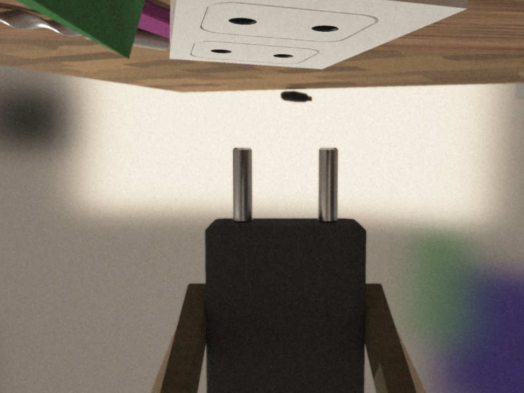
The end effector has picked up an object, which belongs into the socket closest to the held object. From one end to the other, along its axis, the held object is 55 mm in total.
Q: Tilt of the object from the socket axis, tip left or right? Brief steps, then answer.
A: Tip at (285, 147)
50 mm back along its center line: (285, 367)
If it were straight, that would be at (277, 365)
The difference has a component of 7.3 px right
At about 4.37 px/mm, that's 7.3 / 4.37 = 1.7 mm
Its back end leans asin(1.7 / 50) = 2° that way, so its tip points left
Answer: Left

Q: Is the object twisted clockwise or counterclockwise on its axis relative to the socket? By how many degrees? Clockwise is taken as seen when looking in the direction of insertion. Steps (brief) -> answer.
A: Across its tip, its midline runs from (232, 147) to (337, 147)
Matched to the socket, that would run from (233, 147) to (334, 147)
So it's rolled about 13° counterclockwise
Answer: 13° counterclockwise

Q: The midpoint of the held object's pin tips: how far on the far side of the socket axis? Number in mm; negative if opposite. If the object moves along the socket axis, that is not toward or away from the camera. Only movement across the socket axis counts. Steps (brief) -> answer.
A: Tip at (285, 147), socket at (284, 25)
Gap along the axis ≈ 27.3 mm
Pushed straight in, it lands at (289, 21)
Its miss has a component of 4.0 px toward the camera
Scale that way ≈ 1.09 px/mm
Offset = 4.0 / 1.09 = 3.7 mm
Answer: -3.7

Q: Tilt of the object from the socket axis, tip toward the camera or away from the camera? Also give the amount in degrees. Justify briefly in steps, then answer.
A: If it were straight, the object would be seen about 91° from end-on
It's seen about 90° from end-on
Its back end leans 91 - 90 = 1° toward the camera, so its tip points away from the camera
Answer: 1° away

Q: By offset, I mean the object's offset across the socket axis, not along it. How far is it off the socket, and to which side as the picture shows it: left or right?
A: 1.1 mm to the right

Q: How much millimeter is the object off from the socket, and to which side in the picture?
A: 1.1 mm to the right

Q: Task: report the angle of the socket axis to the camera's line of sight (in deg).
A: 77

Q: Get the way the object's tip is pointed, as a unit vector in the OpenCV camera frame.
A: [0.00, -1.00, -0.07]

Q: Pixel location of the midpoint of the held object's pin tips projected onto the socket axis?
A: (280, 147)

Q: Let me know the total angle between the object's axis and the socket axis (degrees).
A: 2
